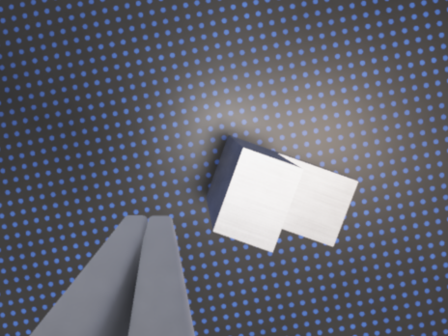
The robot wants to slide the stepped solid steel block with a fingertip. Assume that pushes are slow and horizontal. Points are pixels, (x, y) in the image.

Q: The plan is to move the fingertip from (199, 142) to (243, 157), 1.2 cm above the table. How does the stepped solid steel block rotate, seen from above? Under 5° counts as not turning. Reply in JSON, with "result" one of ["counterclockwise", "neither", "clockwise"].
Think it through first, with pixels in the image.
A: In the image, it goes mostly right.
The center of mass is at (261, 188). Projected to the push's height, it's at (256, 183).
The push's line passes above the center of mass.
Pushing right, above the center of mass, turns it clockwise.
Answer: {"result": "clockwise"}
